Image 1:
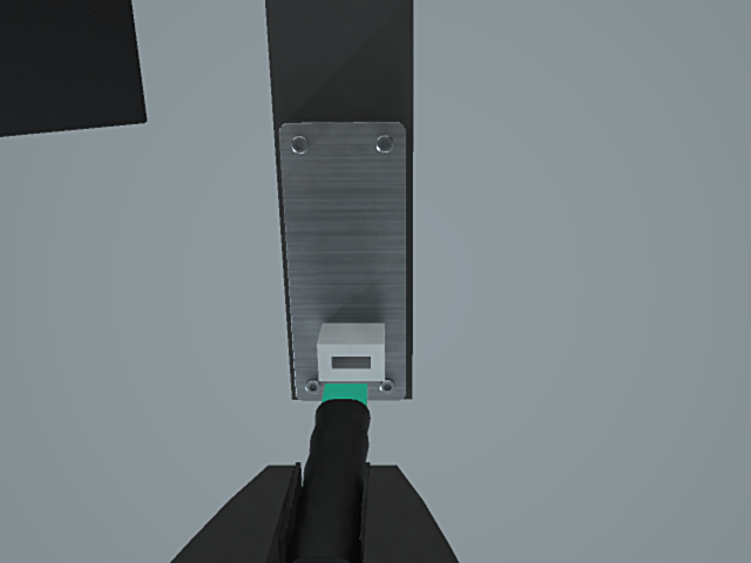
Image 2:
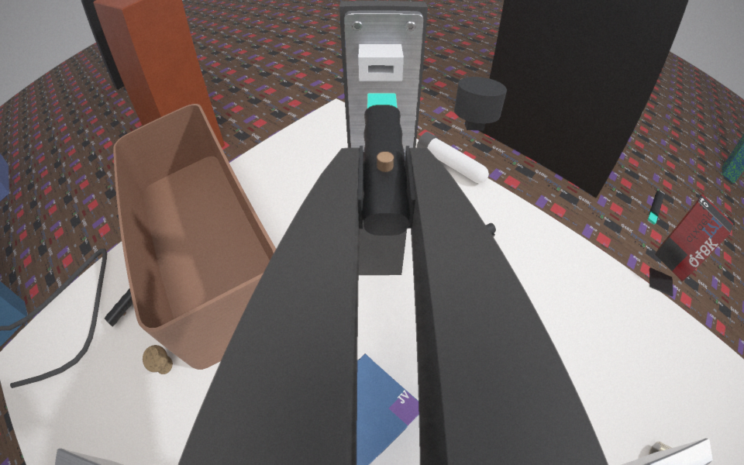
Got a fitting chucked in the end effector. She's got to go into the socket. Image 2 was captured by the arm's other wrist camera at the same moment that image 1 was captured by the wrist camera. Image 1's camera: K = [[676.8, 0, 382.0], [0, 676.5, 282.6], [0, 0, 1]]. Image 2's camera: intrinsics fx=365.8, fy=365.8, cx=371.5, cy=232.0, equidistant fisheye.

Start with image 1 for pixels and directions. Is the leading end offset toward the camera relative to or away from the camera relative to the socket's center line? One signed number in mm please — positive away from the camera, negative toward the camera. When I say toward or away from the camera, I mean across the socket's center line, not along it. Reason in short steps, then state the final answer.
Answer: Image 1: leading end at (346, 389), socket at (351, 362)
Image 2: leading end at (381, 97), socket at (380, 69)
Let g be the gap along the axis, d the offset away from image 1's camera, and s the offset to the right in image 1
s ≈ -0.3 mm
In image 1 it looks 6.5 mm out along the axis: 0.46 g + 0.89 d = 6.5
In image 2 it looks 10.7 mm out along the axis: 0.45 g - 0.88 d - 0.17 s = 10.7
Solving: g = 18.9 mm, d = -2.5 mm
So: -2.5
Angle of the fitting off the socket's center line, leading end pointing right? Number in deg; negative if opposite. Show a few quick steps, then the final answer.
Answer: Leading end at (346, 389)
50 mm back along its center line: (328, 529)
If it were straight, that would be at (328, 529)
The difference has a component of 0.0 px left
At about 5.68 px/mm, that's 0.0 / 5.68 = 0.0 mm
Its back end leans asin(0.0 / 50) = 0° that way
So: 0
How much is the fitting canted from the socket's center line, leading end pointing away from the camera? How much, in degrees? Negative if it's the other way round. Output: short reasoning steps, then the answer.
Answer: Leading end at (346, 389)
50 mm back along its center line: (328, 529)
If it were straight, that would be at (328, 529)
The difference has a component of 0.0 px away from the camera
At about 4.6 px/mm, that's 0.0 / 4.6 = 0.0 mm
Its back end leans asin(0.0 / 50) = 0° that way
So: 0
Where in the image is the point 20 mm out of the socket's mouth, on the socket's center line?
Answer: (346, 400)
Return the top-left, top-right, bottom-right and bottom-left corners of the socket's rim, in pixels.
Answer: (331, 356), (370, 356), (370, 368), (331, 369)
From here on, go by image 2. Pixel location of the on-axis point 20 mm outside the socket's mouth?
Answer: (381, 93)
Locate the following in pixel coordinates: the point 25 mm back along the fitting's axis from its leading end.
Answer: (383, 136)
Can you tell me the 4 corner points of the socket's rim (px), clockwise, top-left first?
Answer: (367, 65), (393, 65), (393, 73), (367, 73)
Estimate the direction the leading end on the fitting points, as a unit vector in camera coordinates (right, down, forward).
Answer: [0.00, -0.79, 0.61]
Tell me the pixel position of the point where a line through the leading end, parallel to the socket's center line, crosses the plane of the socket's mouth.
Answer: (380, 74)
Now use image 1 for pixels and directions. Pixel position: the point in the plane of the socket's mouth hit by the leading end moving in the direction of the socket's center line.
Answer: (351, 354)
